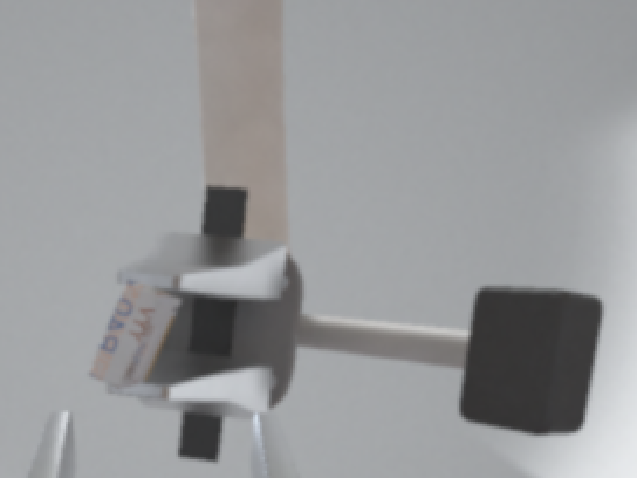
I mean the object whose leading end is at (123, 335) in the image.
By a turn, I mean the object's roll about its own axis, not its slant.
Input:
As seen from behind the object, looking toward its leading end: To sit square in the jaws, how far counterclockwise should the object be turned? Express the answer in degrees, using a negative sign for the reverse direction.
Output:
-18

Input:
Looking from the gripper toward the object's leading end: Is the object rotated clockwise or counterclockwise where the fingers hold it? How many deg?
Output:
Counterclockwise, 18°
